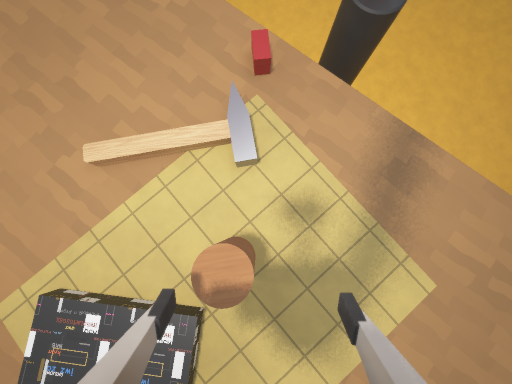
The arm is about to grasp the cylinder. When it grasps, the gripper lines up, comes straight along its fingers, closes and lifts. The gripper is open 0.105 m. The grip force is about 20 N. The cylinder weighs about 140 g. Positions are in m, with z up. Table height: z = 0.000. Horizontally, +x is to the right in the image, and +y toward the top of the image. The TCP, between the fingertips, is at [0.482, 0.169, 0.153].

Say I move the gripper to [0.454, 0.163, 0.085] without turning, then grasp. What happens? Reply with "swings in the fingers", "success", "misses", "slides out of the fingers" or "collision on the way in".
success

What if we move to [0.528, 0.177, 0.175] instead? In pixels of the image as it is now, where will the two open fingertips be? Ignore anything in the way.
[246, 295] and [436, 300]

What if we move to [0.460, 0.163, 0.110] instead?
[168, 288] and [294, 291]

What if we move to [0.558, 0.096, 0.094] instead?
[285, 365] and [408, 369]

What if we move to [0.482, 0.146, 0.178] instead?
[157, 357] and [356, 362]

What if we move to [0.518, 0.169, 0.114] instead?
[237, 282] and [366, 285]

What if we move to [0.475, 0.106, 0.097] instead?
[187, 355] and [310, 358]

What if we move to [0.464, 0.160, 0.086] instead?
[182, 285] and [295, 288]

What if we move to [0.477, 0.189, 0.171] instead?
[159, 271] and [338, 275]
